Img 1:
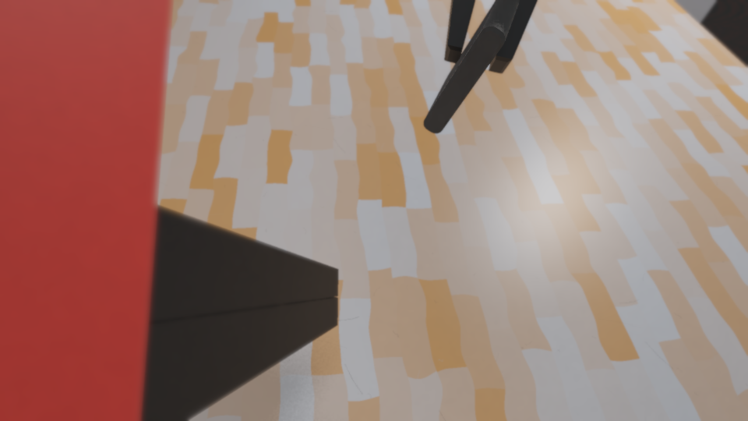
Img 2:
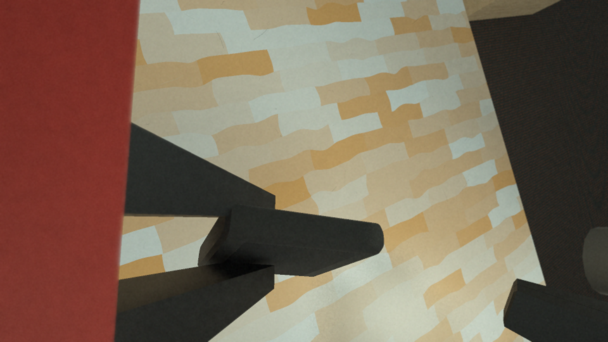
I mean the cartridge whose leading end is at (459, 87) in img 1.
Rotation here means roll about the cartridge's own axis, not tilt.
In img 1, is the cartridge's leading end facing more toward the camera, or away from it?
Toward
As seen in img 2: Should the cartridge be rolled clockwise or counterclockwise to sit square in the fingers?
Clockwise
